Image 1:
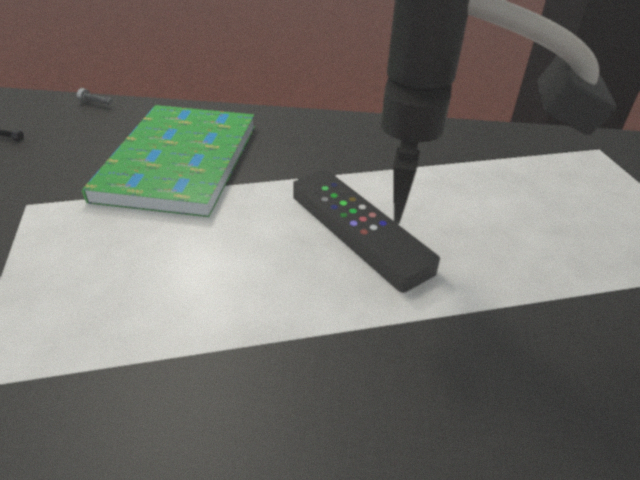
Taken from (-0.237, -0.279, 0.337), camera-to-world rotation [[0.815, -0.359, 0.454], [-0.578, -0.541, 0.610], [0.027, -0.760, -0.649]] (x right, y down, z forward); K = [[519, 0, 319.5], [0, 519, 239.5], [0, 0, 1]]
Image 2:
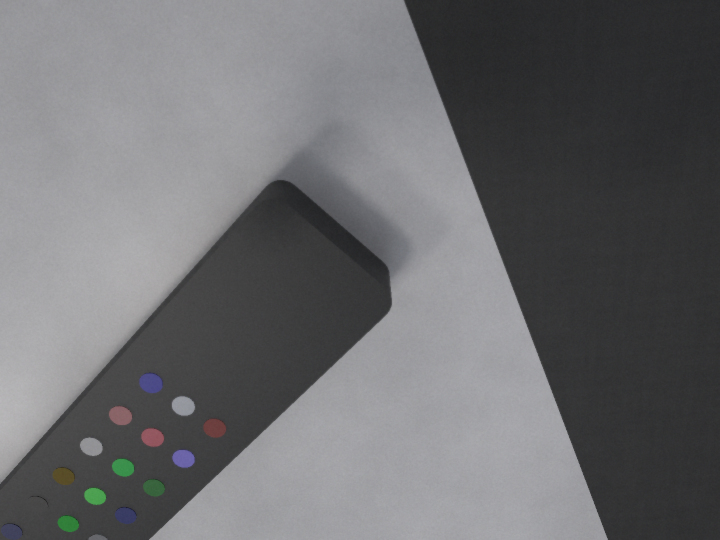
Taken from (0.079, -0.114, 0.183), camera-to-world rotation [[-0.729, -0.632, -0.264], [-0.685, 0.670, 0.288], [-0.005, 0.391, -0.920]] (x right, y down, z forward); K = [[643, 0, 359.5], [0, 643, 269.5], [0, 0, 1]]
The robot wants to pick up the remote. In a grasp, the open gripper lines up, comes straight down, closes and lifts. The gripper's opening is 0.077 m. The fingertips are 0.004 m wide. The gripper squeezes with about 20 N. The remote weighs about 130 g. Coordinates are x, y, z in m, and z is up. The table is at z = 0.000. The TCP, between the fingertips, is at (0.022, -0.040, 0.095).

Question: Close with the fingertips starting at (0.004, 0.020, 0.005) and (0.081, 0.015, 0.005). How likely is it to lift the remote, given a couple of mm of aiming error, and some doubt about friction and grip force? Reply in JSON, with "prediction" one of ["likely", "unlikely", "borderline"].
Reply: {"prediction": "likely"}
